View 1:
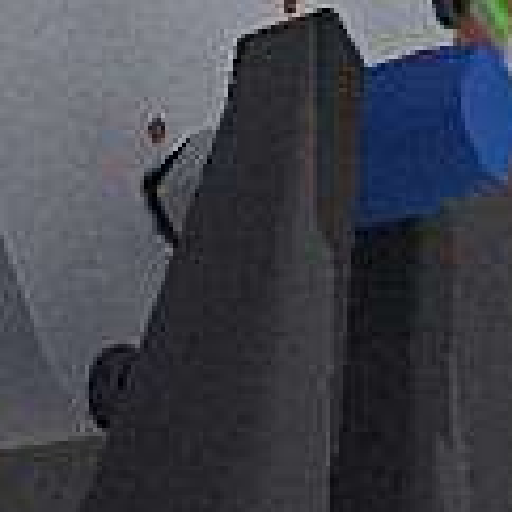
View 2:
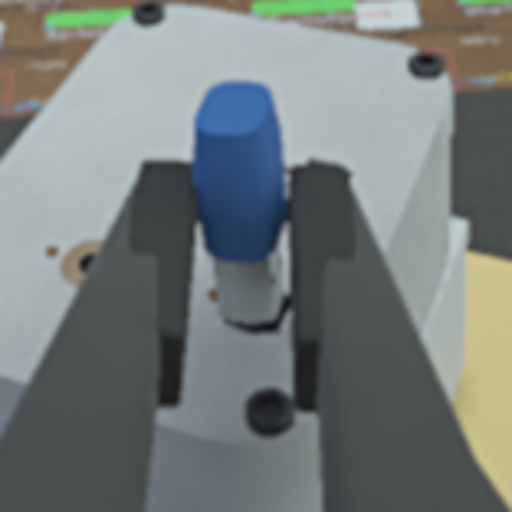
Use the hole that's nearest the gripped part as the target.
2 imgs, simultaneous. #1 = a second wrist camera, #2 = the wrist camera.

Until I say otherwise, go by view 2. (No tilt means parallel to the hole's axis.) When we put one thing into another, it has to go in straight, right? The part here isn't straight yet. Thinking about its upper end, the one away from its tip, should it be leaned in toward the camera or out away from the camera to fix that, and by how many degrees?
In toward the camera, 4.1 degrees.
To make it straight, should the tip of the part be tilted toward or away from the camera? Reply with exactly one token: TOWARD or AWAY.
AWAY
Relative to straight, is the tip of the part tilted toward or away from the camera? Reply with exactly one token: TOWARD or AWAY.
TOWARD
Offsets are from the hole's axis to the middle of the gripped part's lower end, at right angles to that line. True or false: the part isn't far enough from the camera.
True
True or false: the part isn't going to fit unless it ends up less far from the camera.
False
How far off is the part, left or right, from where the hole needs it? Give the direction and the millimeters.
1 mm left
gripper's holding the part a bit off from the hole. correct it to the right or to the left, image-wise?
to the right
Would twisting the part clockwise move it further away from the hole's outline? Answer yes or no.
No
